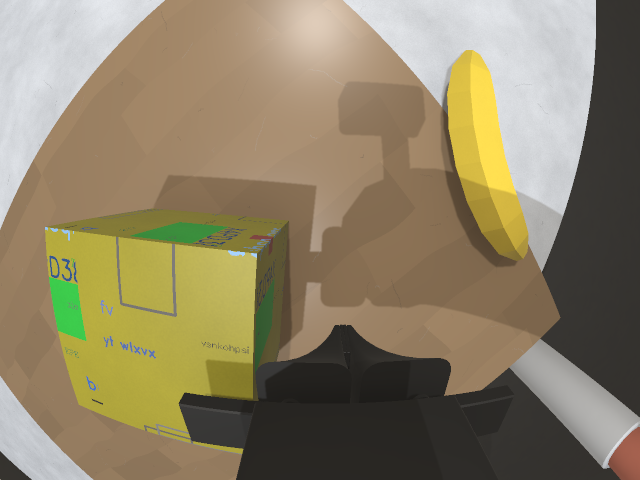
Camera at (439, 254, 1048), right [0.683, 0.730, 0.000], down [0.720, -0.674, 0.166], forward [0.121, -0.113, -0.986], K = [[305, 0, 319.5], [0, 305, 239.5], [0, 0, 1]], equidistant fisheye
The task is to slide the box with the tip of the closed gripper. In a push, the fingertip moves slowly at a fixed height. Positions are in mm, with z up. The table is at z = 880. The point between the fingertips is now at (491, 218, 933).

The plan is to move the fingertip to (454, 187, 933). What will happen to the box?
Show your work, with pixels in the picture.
The push goes from (342, 338) to (229, 325).
In the picture, it goes mostly left.
The center of mass is at (184, 308). Projected to the push's height, it's at (176, 316).
The push's line passes through the center of mass.
Pushing left, through the center of mass, slides it with almost no turn.
Answer: It slides along with almost no turn.

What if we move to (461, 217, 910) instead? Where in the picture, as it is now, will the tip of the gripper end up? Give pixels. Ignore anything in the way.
(293, 276)
